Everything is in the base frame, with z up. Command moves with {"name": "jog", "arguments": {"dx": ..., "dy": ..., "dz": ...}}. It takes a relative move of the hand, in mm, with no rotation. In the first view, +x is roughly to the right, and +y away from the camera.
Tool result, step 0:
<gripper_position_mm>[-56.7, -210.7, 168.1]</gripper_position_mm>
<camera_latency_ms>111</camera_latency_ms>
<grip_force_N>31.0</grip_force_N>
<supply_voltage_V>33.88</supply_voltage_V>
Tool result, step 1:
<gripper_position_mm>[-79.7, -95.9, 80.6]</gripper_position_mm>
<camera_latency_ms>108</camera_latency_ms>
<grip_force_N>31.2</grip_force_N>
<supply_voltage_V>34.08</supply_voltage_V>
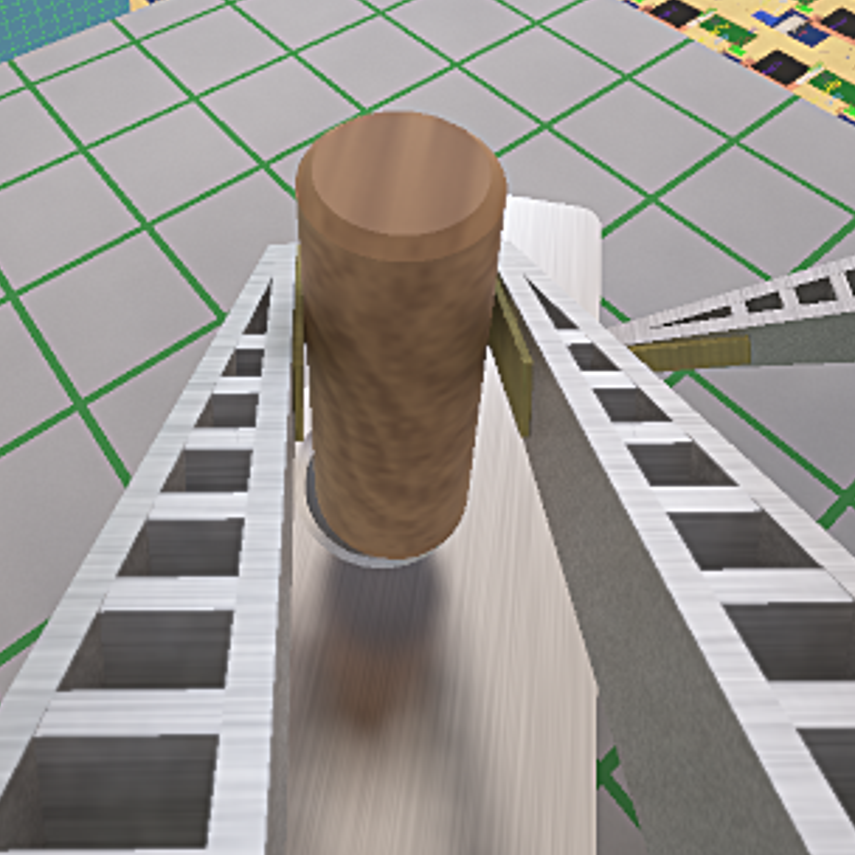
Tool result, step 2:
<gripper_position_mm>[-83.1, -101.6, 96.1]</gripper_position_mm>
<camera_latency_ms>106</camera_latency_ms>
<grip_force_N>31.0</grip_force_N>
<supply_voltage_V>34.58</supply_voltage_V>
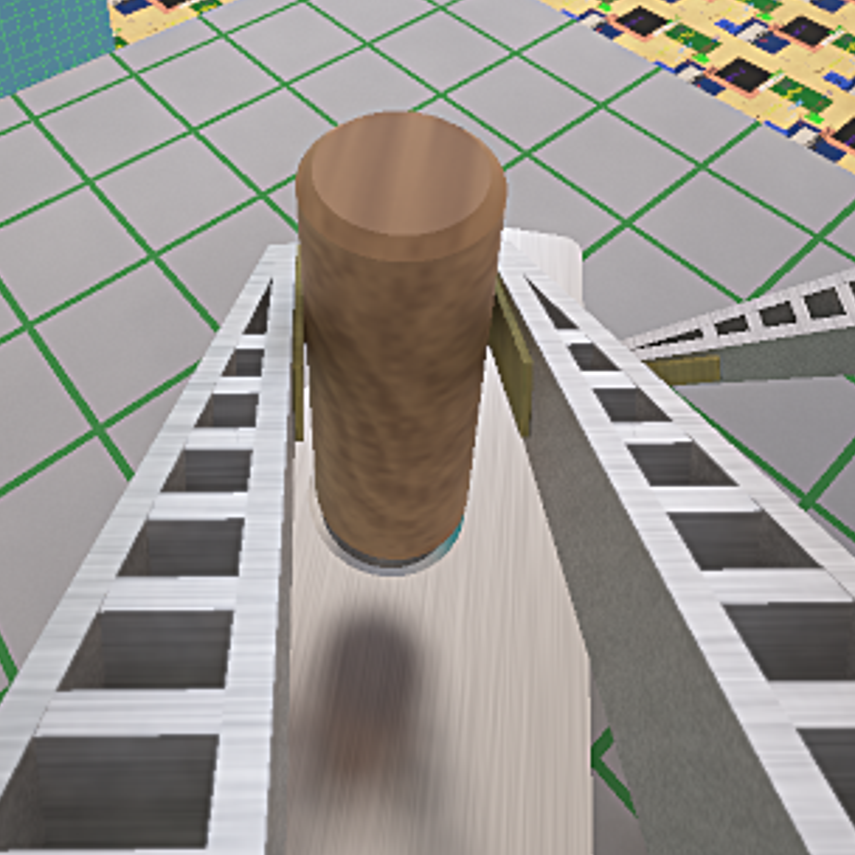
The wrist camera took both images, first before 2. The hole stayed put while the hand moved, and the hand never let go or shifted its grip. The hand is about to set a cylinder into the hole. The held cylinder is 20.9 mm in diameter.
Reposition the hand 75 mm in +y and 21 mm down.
{"name": "jog", "arguments": {"dx": 0.0, "dy": 75.0, "dz": -21.0}}
